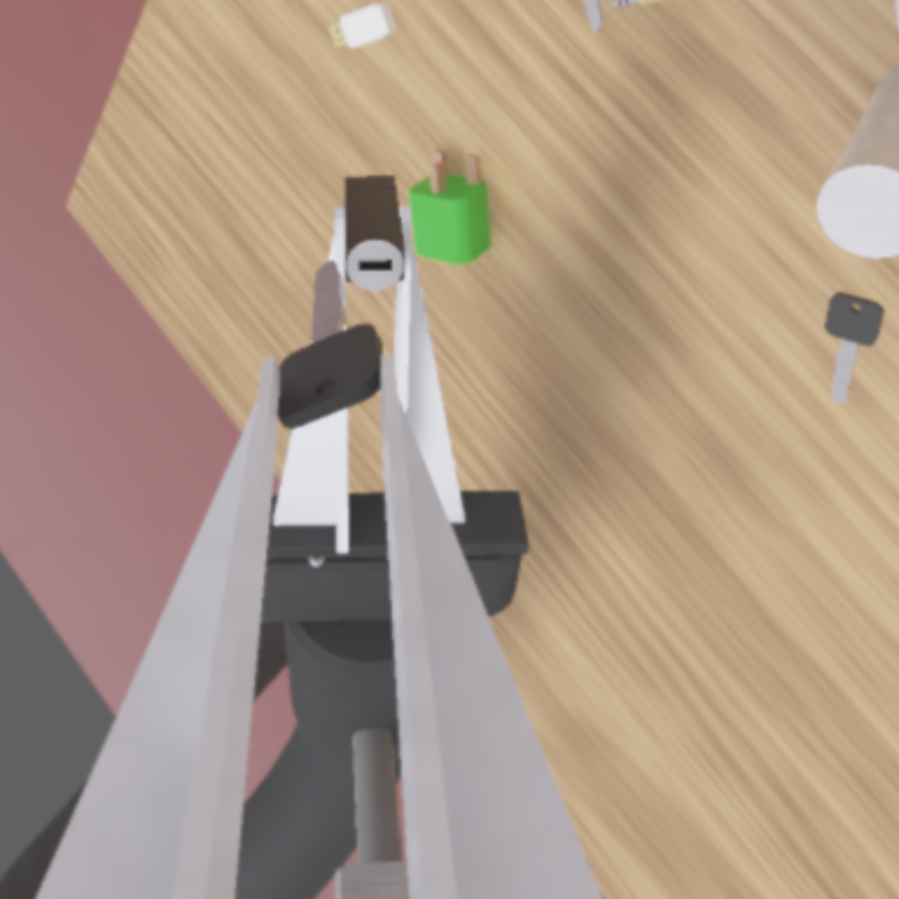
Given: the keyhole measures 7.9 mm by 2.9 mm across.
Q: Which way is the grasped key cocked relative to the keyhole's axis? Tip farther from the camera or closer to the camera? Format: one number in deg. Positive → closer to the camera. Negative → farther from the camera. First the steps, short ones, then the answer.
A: Tip at (331,264)
50 mm back along its center line: (328,391)
If it were straight, that would be at (328,391)
The difference has a component of 0.0 px closer to the camera
At about 4.58 px/mm, that's 0.0 / 4.58 = 0.0 mm
Its back end leans asin(0.0 / 50) = 0° that way
So: 0

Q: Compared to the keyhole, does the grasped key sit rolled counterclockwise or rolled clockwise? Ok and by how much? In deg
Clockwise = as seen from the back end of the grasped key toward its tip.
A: Counterclockwise, 25 degrees

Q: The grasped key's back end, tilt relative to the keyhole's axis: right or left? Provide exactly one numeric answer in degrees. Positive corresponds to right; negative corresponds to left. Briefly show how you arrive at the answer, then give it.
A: Tip at (331,264)
50 mm back along its center line: (328,391)
If it were straight, that would be at (328,391)
The difference has a component of 0.0 px right
At about 5.5 px/mm, that's 0.0 / 5.5 = 0.0 mm
Its back end leans asin(0.0 / 50) = 0° that way
So: 0

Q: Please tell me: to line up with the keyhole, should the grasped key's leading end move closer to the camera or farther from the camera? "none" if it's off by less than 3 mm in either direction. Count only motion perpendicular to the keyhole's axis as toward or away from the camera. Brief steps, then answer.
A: Tip at (331,264), keyhole at (374,265)
Gap along the axis ≈ 0.4 mm
Pushed straight in, it lands at (331,263)
Its miss has a component of 3.0 px closer to the camera
Scale that way ≈ 3.83 px/mm
Offset = 3.0 / 3.83 = 0.8 mm
So: none

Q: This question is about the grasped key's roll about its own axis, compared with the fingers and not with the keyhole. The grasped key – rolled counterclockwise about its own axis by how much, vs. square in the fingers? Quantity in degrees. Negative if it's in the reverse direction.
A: 25
